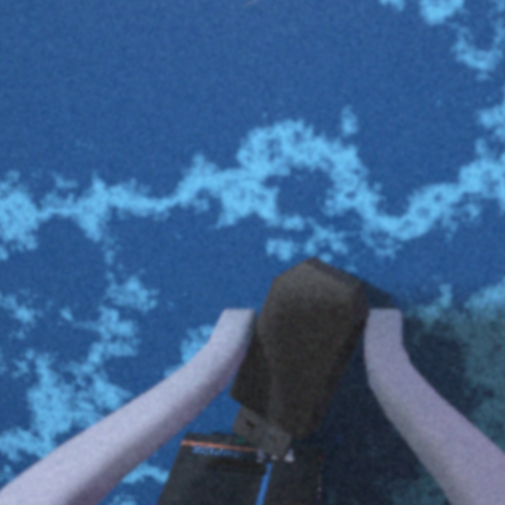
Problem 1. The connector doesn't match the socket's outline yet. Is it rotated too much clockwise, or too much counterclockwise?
It's rotated too much clockwise.

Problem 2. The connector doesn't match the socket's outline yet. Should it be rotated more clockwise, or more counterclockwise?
It should be rotated more counterclockwise.

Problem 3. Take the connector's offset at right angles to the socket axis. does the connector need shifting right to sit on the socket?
no

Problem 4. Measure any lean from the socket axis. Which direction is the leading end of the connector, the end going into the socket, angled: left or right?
left
